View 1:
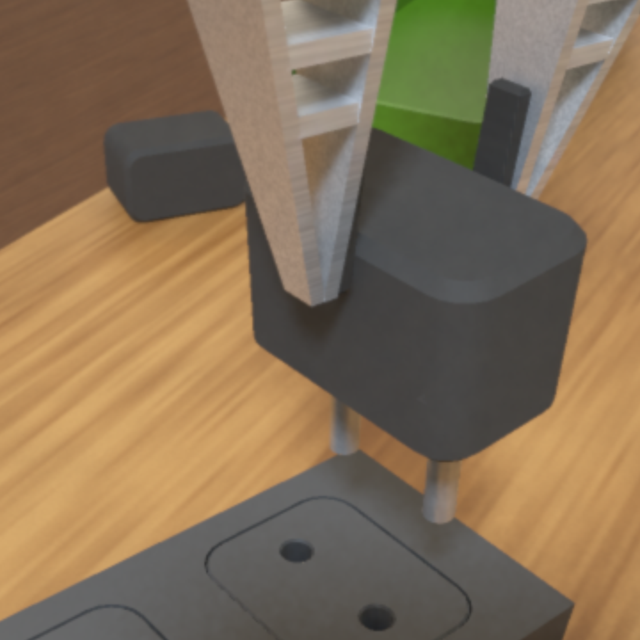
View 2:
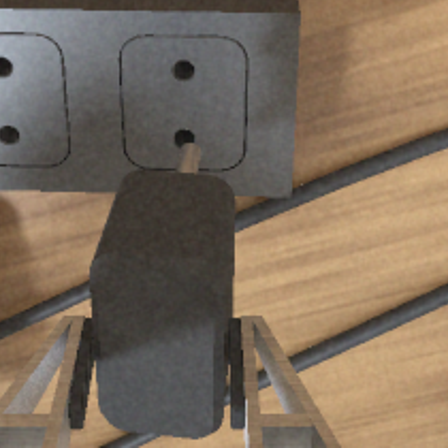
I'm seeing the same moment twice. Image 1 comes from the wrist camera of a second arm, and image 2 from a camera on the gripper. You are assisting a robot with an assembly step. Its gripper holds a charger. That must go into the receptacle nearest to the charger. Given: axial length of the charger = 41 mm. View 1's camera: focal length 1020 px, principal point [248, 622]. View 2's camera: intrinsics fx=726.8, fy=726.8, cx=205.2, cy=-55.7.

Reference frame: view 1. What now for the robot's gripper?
Swing the charger's rear end 3° right and 3° away from the camera, pivoting on its tip. Move the charger 0.61 cm left and 0.16 cm away from the camera. Then slide it straight in.
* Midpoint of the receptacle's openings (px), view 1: [335, 582]
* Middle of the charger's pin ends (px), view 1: [389, 480]
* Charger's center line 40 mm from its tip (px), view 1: [406, 205]
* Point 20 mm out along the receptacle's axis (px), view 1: [345, 482]
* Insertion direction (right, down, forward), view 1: [-0.01, 0.69, 0.72]
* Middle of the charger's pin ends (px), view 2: [191, 187]
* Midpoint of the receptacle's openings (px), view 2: [183, 105]
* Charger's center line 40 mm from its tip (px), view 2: [157, 351]
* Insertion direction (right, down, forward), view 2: [0.04, -0.35, 0.94]
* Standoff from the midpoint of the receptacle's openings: 2.26 cm
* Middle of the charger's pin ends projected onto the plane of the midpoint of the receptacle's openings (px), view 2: [196, 125]
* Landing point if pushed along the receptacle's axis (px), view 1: [373, 594]

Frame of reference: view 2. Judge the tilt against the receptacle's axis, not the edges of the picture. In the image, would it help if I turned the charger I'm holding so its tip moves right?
No

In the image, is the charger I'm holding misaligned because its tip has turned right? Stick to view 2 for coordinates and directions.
Yes
